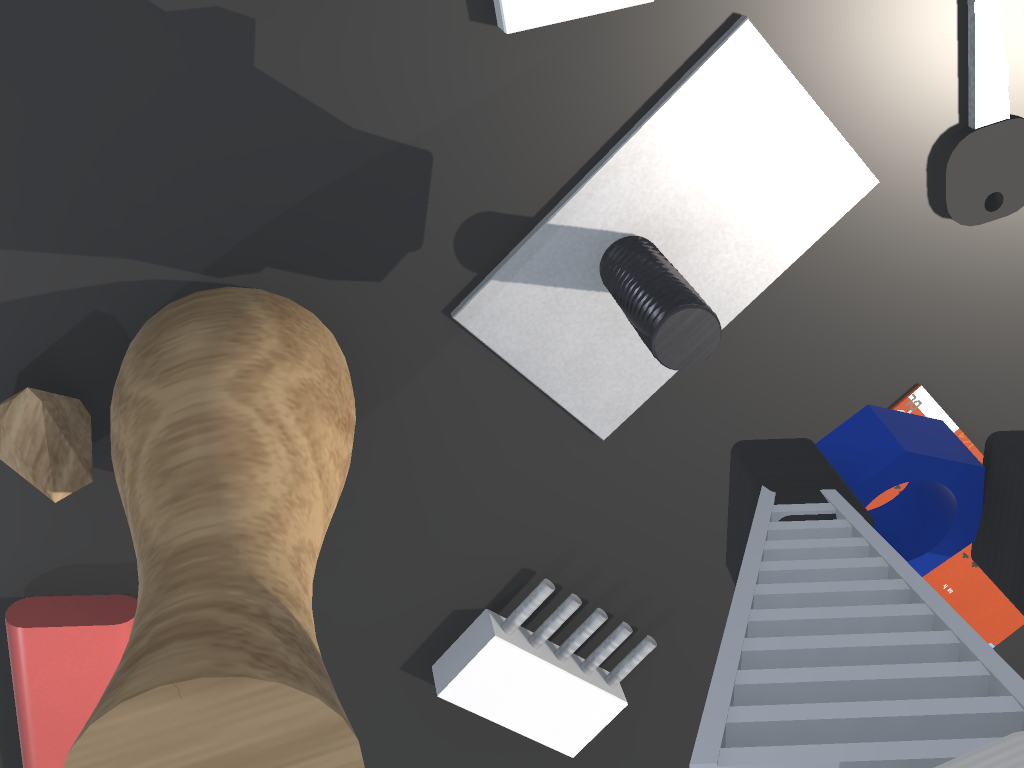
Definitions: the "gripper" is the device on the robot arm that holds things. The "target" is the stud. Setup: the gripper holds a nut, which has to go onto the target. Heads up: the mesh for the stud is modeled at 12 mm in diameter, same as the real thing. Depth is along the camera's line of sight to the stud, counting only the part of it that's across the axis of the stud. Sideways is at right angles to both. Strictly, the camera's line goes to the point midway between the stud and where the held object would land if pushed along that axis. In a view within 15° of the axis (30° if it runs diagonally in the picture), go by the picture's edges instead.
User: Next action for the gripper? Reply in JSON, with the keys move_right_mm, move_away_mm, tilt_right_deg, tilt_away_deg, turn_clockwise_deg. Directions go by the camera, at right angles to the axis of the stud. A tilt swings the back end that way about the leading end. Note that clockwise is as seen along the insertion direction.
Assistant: {"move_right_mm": -7.3, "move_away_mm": -7.3, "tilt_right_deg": 4, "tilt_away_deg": 0, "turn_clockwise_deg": 0}

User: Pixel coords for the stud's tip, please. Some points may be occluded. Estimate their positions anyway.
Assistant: (687, 339)

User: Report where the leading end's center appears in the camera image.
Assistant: (868, 472)

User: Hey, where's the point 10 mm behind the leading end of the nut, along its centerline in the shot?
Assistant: (904, 522)

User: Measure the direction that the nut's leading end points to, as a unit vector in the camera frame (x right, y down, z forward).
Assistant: [-0.15, -0.52, 0.84]

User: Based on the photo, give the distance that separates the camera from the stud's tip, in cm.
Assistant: 16.5 cm

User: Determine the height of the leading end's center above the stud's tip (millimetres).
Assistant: 38.7

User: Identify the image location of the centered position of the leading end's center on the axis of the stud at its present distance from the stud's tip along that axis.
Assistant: (794, 475)

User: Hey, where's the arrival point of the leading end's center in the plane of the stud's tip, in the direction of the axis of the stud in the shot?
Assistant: (748, 338)

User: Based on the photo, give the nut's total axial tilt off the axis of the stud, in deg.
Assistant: 4
